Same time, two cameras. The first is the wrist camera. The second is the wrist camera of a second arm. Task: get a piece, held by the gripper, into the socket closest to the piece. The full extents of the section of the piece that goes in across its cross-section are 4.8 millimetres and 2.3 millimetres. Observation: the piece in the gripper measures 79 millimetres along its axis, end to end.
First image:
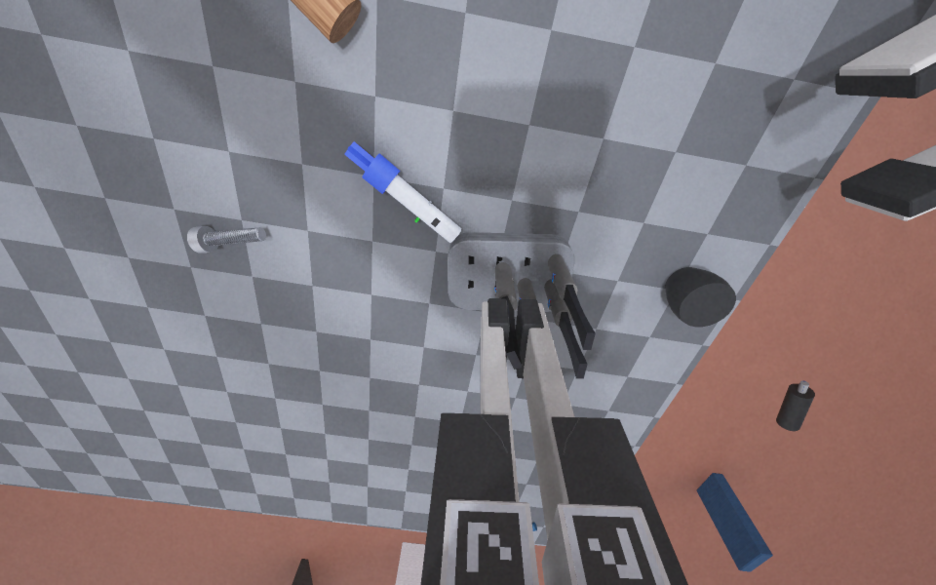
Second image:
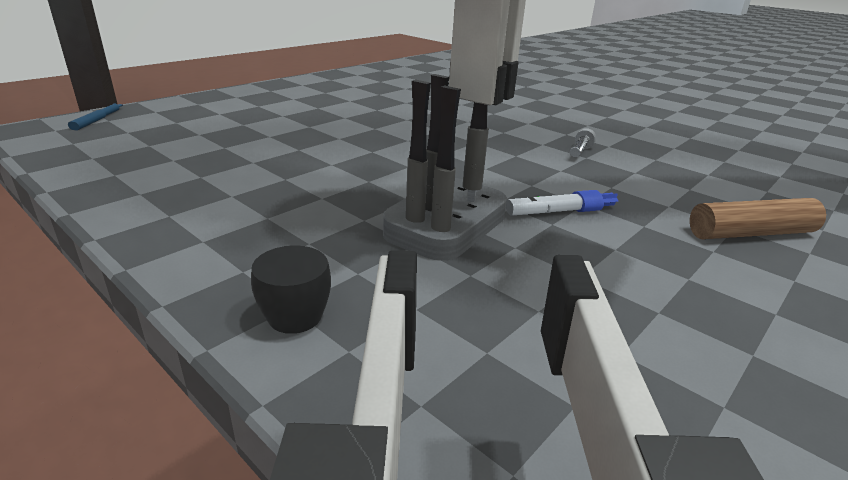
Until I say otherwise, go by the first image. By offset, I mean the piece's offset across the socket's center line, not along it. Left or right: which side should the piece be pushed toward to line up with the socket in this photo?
left
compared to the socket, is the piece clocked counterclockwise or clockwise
counterclockwise
